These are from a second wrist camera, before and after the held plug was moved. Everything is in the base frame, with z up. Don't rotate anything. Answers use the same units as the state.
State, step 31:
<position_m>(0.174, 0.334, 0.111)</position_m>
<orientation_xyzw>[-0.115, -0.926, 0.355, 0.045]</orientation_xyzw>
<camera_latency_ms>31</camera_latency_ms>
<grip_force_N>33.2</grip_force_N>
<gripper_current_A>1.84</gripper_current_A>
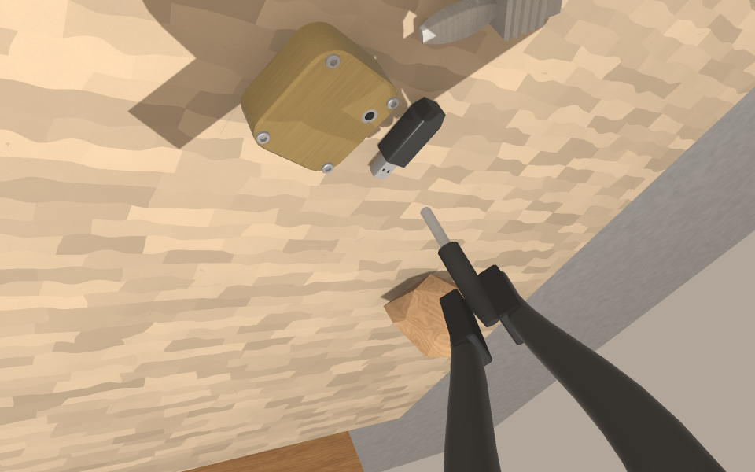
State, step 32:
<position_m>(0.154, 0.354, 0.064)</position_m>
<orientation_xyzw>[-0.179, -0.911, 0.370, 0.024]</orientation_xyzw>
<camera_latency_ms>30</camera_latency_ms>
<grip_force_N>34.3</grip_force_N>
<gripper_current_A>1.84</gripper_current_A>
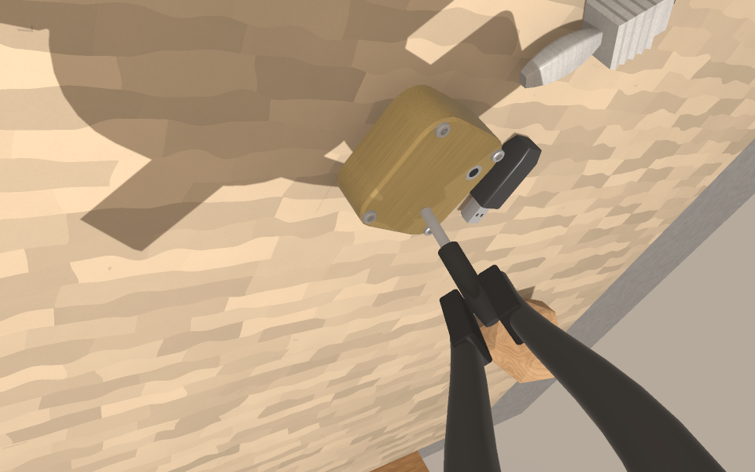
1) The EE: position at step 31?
(0.174, 0.334, 0.111)
